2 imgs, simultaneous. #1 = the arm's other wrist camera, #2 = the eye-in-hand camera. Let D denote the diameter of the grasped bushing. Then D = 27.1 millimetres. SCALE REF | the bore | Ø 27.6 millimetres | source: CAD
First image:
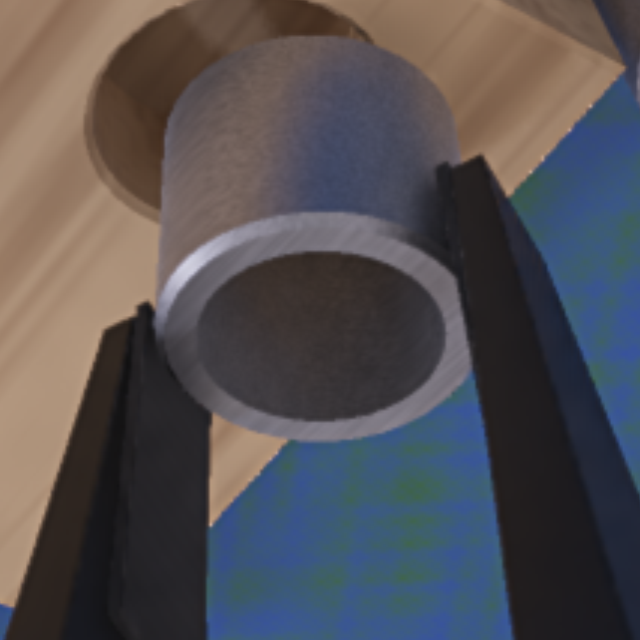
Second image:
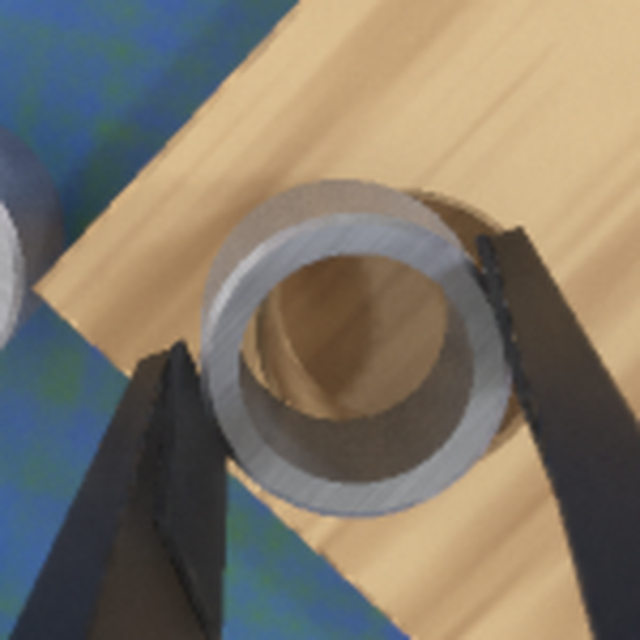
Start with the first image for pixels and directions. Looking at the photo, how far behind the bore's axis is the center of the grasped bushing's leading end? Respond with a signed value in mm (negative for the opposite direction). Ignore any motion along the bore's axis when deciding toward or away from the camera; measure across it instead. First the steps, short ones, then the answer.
The first image: leading end at (310, 147), bore at (240, 117)
The second image: leading end at (341, 317), bore at (403, 335)
Let g be the gap along the axis, d the offset away from the first image's camera, and s the offset to the right in the first image
s ≈ 5.9 mm
In the first image it looks 3.8 mm out along the axis: 0.67 g + 0.75 d - 0.02 s = 3.8
In the second image it looks -0.9 mm out along the axis: 0.26 g - 0.96 d + 0.14 s = -0.9
Solving: g = 2.9 mm, d = 2.6 mm
=> 2.6
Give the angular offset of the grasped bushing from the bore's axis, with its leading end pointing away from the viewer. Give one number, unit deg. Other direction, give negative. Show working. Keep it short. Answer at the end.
Leading end at (310, 147)
20 mm back along its center line: (320, 330)
If it were straight, that would be at (350, 319)
The difference has a component of 6.3 px away from the viewer
At about 8.82 px/mm, that's 6.3 / 8.82 = 0.7 mm
Its back end leans asin(0.7 / 20) = 2° that way, so its leading end points toward the viewer
=> -2
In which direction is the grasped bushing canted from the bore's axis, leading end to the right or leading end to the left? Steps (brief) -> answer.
Leading end at (310, 147)
20 mm back along its center line: (320, 330)
If it were straight, that would be at (350, 319)
The difference has a component of 31.6 px to the left
At about 12.25 px/mm, that's 31.6 / 12.25 = 2.6 mm
Its back end leans asin(2.6 / 20) = 7° that way, so its leading end points to the right
=> right
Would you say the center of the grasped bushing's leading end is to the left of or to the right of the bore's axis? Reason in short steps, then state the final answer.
Leading end at (310, 147), bore at (240, 117)
Gap along the axis ≈ 2.9 mm
Pushed straight in, it lands at (306, 125)
Its miss has a component of 62.8 px to the right
Scale that way ≈ 10.64 px/mm
Offset = 62.8 / 10.64 = 5.9 mm
=> right
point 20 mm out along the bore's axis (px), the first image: (269, 283)
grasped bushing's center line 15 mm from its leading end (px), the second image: (351, 353)
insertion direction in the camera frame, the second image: [0.13, -0.16, 0.98]
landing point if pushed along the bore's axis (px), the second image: (343, 309)
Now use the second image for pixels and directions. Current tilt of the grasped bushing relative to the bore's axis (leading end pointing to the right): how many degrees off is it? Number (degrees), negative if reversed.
-7
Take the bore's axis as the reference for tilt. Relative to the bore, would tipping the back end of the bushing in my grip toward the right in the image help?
No
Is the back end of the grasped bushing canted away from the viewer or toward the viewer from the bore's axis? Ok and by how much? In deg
4 deg toward
